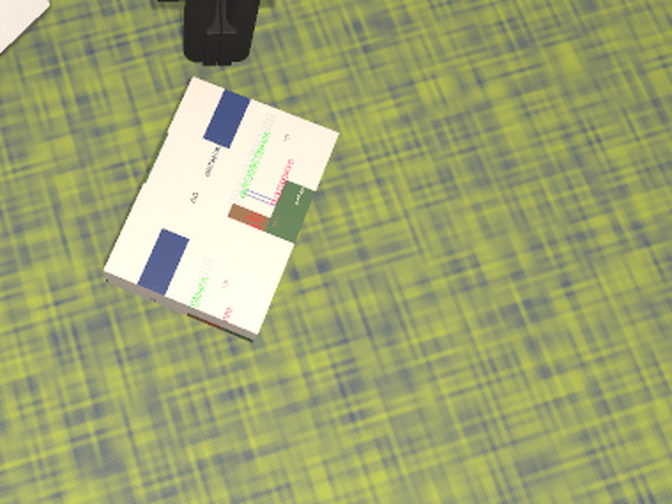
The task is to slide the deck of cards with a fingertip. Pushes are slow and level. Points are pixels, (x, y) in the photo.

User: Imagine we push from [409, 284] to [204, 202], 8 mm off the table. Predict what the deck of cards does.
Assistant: It slides along with almost no turn.
